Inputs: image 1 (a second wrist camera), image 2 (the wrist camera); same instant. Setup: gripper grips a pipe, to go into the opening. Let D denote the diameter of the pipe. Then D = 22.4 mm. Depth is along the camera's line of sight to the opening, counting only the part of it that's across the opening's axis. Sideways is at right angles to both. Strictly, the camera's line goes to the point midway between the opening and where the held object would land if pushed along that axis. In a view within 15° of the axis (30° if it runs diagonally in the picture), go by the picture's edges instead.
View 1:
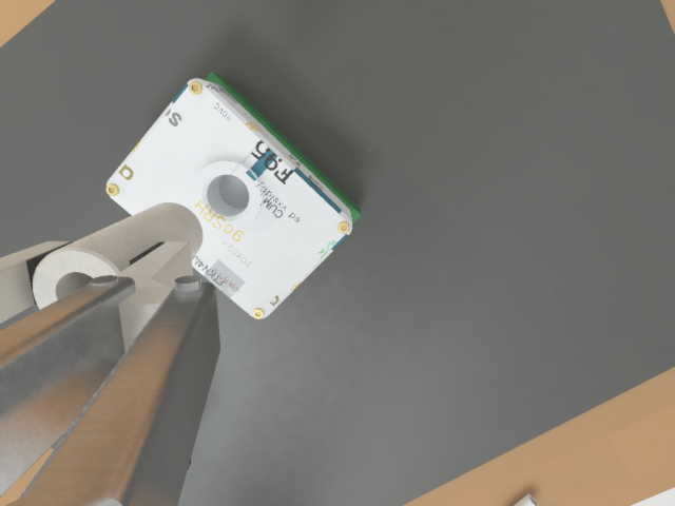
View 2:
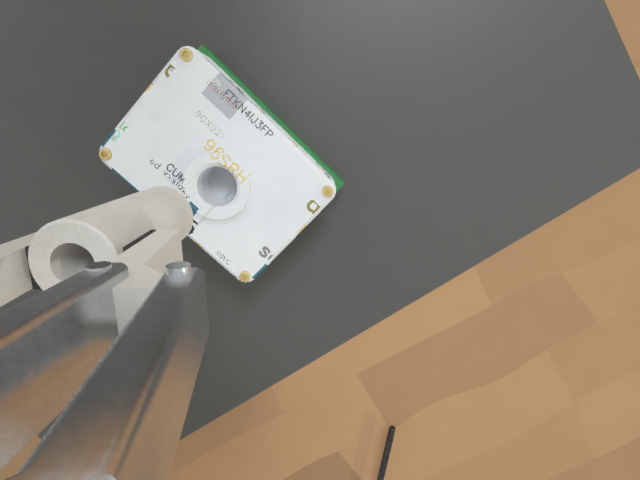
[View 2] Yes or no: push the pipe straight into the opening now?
Yes. It's lined up and straight, so slide it straight in.
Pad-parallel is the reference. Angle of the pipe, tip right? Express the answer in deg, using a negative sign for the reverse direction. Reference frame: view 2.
0
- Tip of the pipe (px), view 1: (171, 233)
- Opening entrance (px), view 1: (227, 196)
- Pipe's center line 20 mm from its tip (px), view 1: (148, 248)
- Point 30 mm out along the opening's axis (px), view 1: (211, 206)
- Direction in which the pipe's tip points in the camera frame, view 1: [0.00, -0.28, 0.96]
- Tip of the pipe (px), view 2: (163, 215)
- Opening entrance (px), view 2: (216, 187)
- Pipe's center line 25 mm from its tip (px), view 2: (134, 231)
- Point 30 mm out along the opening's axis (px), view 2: (201, 195)
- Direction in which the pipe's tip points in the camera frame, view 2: [0.01, -0.26, 0.97]
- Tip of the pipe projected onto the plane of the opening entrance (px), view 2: (216, 186)
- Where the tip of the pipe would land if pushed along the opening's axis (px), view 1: (227, 196)
